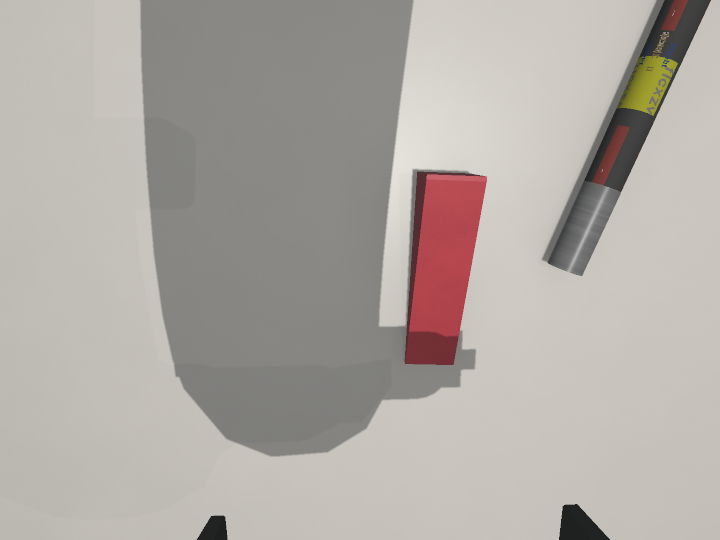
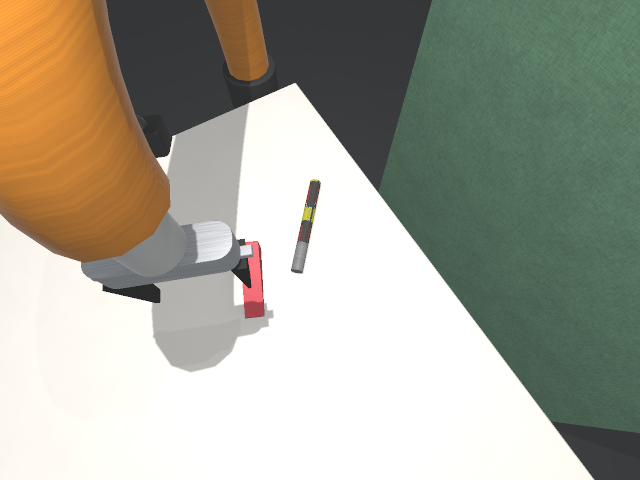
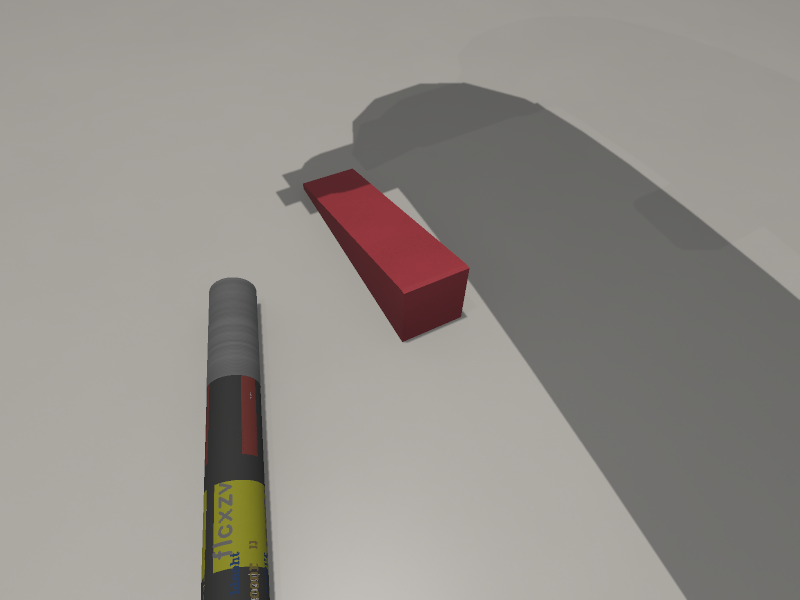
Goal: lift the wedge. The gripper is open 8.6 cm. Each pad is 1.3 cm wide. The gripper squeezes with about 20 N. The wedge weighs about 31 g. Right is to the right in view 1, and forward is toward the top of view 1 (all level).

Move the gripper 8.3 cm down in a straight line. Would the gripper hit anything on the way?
No
